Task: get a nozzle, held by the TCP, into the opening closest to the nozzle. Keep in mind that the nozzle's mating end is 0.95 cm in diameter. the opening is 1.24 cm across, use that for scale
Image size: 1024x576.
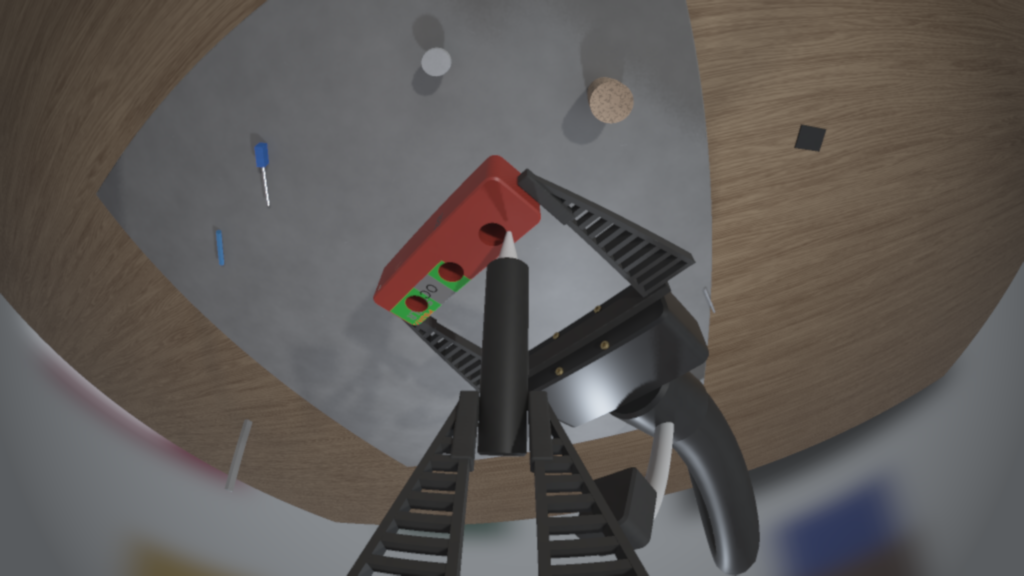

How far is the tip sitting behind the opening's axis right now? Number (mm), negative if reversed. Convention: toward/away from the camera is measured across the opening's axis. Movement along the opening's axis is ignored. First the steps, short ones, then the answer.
Tip at (509, 232), opening at (492, 234)
Gap along the axis ≈ 2.5 mm
Pushed straight in, it lands at (509, 229)
Its miss has a component of 6.1 px toward the viewer
Scale that way ≈ 1.92 px/mm
Offset = 6.1 / 1.92 = 3.2 mm
Final answer: -3.2
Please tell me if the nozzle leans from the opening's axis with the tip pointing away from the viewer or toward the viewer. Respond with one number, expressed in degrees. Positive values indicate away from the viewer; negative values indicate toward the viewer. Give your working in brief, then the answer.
If it were straight, the nozzle would be seen about 35° from end-on
It's seen about 56° from end-on
Its rear end leans 56 - 35 = 21° away from the viewer, so its tip points toward the viewer
Final answer: -21
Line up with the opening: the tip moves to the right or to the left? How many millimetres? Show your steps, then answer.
Tip at (509, 232), opening at (492, 234)
Gap along the axis ≈ 2.5 mm
Pushed straight in, it lands at (509, 229)
Its miss has a component of 16.0 px to the right
Scale that way ≈ 2.34 px/mm
Offset = 16.0 / 2.34 = 6.8 mm
Final answer: 6.8 mm left
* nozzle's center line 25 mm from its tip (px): (507, 286)
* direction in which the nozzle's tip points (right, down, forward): [0.02, -0.90, 0.43]
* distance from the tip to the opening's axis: 7.6 mm
